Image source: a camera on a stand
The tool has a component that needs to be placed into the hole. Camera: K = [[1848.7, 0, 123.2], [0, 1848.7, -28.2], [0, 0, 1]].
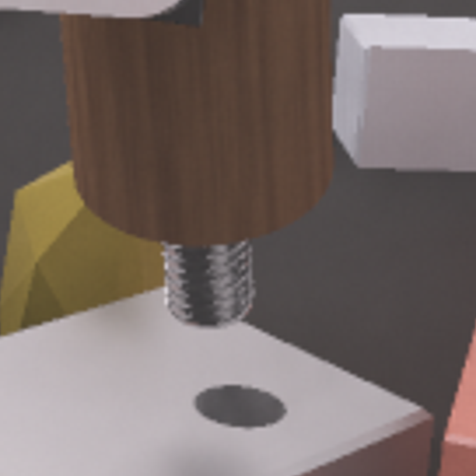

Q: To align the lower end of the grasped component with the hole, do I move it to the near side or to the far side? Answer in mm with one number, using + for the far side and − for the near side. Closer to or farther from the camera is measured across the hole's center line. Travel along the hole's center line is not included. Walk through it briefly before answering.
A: Bottom at [210, 302], hole at [239, 406]
Gap along the axis ≈ 10.8 mm
Pushed straight in, it lands at [202, 390]
Its miss has a component of 12.1 px to the far side
Scale that way ≈ 3.92 px/mm
Offset = 12.1 / 3.92 = 3.1 mm
=> -3.1
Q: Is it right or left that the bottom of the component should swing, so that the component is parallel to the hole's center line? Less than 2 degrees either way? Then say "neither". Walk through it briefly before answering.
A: Bottom at [210, 302]
30 mm back along its center line: [198, 82]
If it were straight, that would be at [230, 48]
The difference has a component of 27.7 px left
At about 9.29 px/mm, that's 27.7 / 9.29 = 3.0 mm
Its rear end leans asin(3.0 / 30) = 6° that way, so its bottom points right
=> left
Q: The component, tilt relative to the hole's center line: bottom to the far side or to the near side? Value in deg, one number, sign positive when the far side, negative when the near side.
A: 17
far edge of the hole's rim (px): [241, 385]
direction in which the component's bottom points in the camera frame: [0.06, 0.86, 0.50]
